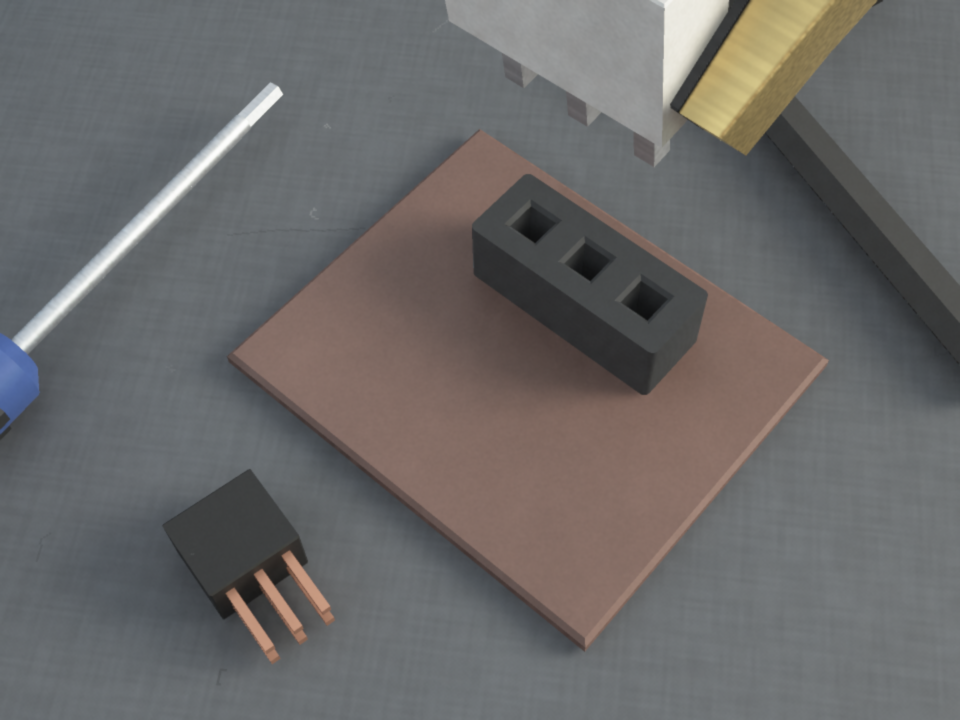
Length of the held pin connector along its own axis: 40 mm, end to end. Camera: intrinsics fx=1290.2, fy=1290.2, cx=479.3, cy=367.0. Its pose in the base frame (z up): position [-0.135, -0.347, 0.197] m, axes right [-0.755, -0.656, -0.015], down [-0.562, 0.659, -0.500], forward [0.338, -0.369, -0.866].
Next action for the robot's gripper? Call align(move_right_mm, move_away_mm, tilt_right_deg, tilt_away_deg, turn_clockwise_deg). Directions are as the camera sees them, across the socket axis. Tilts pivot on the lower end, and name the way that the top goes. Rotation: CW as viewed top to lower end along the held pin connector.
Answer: align(2.4, -1.0, 5, 4, 0)

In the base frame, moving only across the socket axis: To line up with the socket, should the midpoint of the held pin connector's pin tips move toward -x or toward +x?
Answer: -x

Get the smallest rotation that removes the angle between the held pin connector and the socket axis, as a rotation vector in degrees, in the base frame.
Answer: [6, -2, 0]

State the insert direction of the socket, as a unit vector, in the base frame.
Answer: [0.00, 0.00, -1.00]

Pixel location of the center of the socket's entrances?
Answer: (587, 259)

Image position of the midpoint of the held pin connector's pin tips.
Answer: (585, 112)

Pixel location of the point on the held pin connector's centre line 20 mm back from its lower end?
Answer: (579, 17)

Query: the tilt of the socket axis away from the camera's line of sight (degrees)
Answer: 35°

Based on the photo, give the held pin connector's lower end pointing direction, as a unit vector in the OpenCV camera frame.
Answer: [0.11, 0.45, 0.89]

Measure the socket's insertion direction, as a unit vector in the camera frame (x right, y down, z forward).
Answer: [0.02, 0.50, 0.87]

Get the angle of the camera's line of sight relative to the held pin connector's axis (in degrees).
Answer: 38°

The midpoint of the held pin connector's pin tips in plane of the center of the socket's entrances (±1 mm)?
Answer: No

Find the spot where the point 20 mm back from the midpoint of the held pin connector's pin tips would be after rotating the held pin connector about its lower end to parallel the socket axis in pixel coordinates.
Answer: (593, 11)

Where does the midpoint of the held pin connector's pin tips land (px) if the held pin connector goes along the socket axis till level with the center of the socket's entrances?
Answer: (573, 253)
